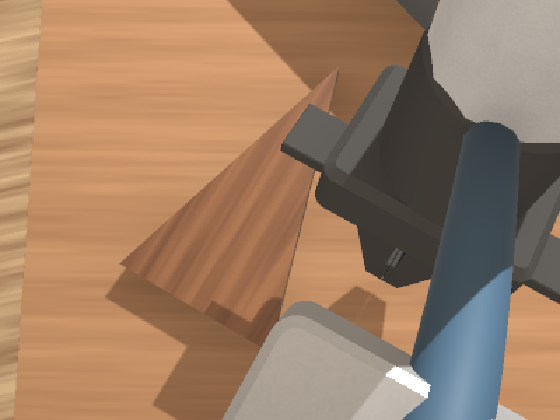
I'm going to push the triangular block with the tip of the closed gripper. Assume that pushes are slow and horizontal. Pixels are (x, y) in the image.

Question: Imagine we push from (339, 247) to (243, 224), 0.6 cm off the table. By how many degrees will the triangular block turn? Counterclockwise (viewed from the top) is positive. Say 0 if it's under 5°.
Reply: 0
